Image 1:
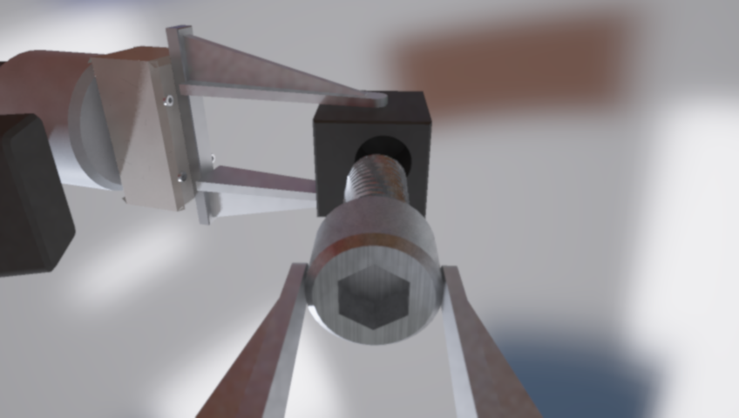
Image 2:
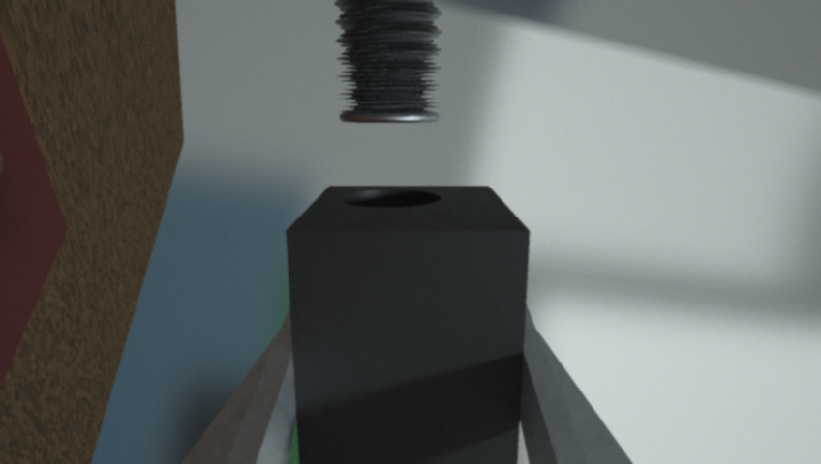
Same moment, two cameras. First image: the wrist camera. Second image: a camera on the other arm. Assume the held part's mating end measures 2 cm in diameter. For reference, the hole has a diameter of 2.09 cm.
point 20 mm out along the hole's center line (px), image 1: (383, 186)
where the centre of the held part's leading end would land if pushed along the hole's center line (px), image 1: (377, 163)
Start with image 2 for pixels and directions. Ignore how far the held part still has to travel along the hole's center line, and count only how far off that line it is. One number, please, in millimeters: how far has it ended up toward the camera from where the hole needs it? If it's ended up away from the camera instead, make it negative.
+2 mm
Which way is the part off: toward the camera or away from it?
Toward the camera, 2 mm.
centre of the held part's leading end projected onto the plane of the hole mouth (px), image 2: (390, 199)
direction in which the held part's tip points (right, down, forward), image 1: [0.02, -0.46, 0.89]
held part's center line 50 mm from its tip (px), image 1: (374, 264)
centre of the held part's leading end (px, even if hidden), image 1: (376, 180)
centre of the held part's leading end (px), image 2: (389, 121)
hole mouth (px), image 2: (389, 197)
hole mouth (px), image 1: (383, 163)
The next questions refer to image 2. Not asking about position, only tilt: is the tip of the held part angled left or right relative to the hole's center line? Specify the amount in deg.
0°
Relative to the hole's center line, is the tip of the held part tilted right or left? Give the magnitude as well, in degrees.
0°
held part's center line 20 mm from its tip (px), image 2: (388, 9)
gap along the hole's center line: 15 mm
